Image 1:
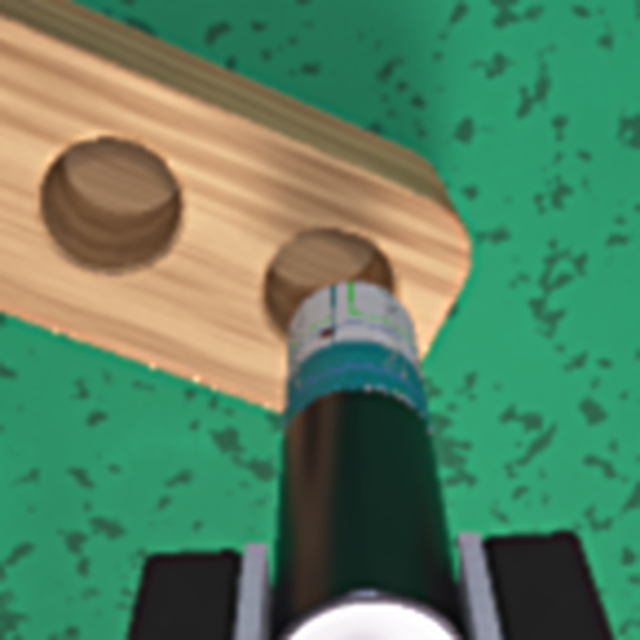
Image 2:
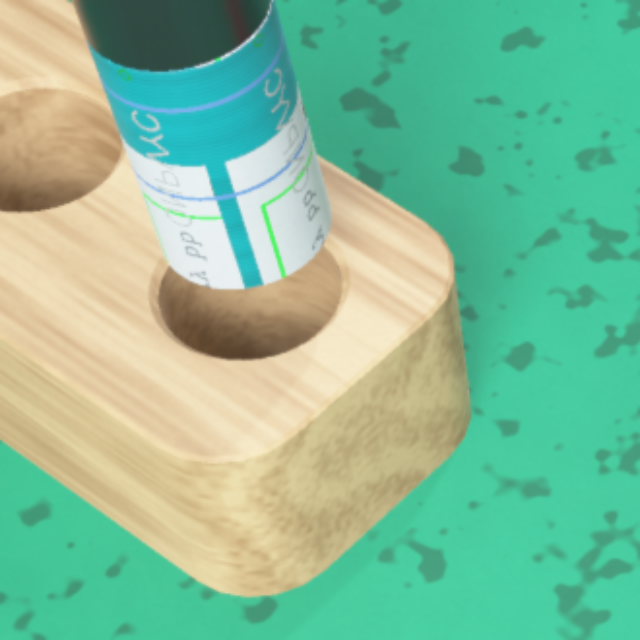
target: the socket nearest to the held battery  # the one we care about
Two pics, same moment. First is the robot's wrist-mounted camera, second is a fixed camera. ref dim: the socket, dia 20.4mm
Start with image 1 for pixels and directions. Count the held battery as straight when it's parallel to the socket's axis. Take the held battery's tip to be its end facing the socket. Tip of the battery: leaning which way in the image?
Right
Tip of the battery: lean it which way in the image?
Left
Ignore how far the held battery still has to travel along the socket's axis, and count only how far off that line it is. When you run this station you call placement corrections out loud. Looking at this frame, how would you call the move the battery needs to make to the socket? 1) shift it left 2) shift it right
1
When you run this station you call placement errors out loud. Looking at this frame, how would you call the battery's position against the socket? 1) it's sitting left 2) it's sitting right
2
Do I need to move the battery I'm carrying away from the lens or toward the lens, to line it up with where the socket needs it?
I need to move it toward the lens.
